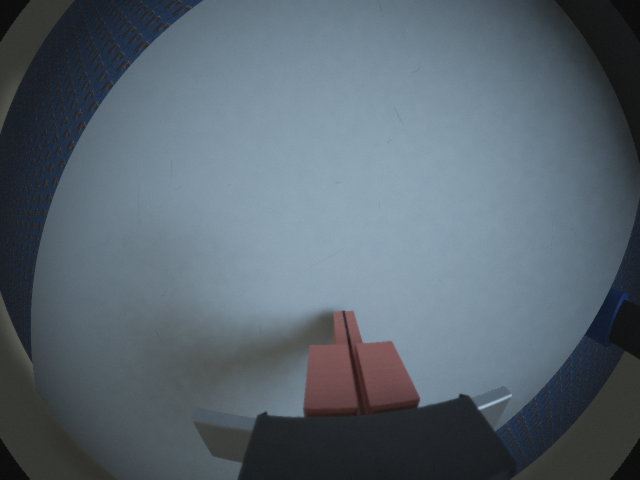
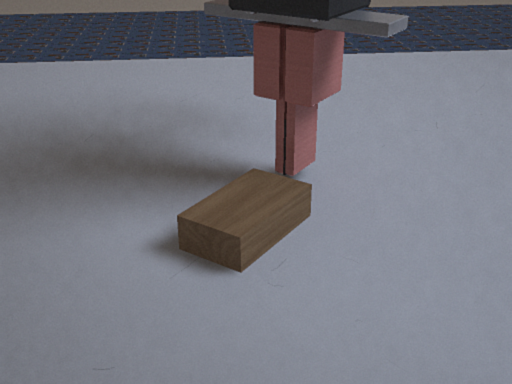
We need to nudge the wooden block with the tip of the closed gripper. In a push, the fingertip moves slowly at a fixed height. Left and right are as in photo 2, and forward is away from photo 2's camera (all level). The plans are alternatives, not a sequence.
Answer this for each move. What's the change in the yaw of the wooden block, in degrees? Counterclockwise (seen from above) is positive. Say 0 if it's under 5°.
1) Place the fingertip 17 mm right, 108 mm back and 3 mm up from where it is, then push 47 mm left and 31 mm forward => -16
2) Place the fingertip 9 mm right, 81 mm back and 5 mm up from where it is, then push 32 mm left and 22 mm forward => 0
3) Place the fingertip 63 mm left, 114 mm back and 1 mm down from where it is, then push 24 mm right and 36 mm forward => 0
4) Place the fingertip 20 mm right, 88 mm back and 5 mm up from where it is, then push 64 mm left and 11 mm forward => -39
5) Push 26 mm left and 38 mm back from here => 9
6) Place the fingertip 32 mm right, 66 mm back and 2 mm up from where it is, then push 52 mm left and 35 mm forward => 45
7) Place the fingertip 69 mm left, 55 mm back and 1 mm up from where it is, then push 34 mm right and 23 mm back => 35
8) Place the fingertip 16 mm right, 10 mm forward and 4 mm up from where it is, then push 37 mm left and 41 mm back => 7
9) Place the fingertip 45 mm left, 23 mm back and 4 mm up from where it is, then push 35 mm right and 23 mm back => -32
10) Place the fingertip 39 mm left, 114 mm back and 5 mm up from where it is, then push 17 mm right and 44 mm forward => 12
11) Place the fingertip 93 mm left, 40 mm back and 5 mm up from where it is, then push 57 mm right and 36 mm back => 31
